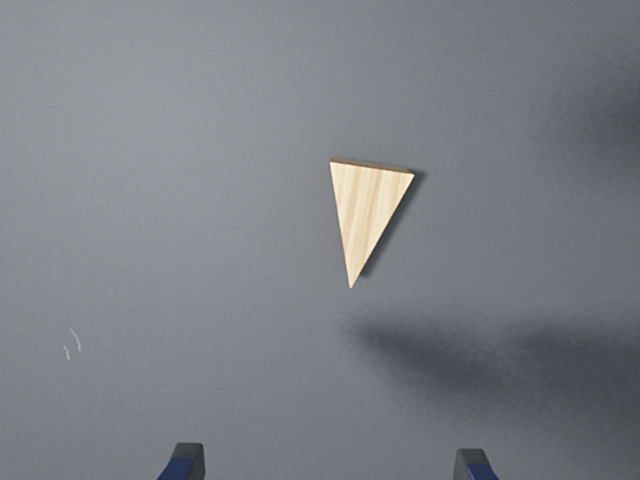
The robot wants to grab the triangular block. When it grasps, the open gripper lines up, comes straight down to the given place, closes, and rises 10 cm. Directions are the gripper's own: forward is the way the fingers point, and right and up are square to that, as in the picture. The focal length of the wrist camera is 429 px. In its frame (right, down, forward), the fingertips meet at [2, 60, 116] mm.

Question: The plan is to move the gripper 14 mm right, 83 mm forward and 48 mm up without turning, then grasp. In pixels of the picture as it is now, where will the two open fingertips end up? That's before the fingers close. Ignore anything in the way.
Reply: [284, 214] and [444, 216]

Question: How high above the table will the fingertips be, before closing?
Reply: 23 mm

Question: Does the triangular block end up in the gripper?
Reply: No.

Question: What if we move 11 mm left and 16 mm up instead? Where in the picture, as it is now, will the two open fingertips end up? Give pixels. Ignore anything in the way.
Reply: [160, 408] and [419, 413]

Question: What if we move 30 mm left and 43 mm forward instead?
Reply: [154, 364] and [336, 367]

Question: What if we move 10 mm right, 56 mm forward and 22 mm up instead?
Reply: [266, 296] and [443, 299]

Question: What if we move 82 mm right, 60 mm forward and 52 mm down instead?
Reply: [436, 451] and [590, 455]
